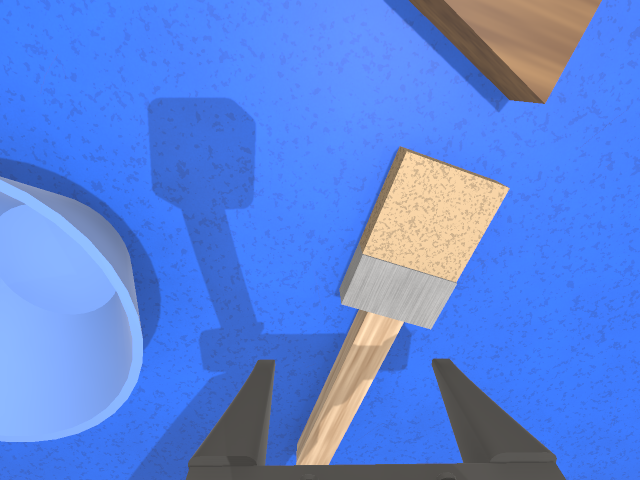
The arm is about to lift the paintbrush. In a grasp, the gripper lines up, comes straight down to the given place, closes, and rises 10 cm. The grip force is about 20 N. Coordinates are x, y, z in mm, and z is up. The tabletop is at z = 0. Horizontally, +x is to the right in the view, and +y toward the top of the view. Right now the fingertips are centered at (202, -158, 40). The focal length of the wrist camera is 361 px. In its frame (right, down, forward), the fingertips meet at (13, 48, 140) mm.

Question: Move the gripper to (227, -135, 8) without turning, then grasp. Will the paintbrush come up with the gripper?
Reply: Yes

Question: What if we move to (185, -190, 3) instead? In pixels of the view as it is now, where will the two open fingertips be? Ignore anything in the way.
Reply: (252, 360) and (370, 359)

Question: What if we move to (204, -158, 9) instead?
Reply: (285, 315) and (416, 315)

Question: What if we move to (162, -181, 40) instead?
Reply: (178, 407) and (327, 406)

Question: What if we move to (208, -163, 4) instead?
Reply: (294, 317) and (420, 316)
